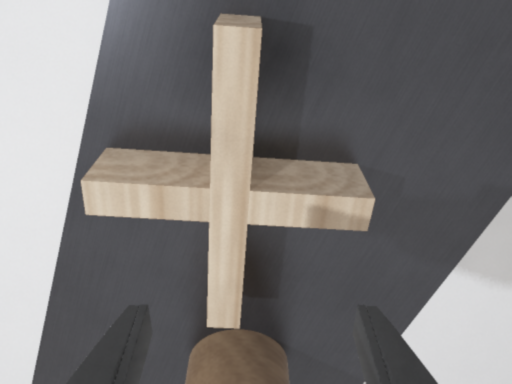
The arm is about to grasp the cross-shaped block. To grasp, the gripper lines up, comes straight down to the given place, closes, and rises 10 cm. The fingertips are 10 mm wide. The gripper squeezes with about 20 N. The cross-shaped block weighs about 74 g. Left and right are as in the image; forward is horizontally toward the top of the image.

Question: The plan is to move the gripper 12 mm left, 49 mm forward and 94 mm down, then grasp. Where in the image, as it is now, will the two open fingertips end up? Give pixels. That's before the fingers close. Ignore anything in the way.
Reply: [156, 40] and [285, 41]

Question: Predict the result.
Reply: It's held firmly, and lifts cleanly.
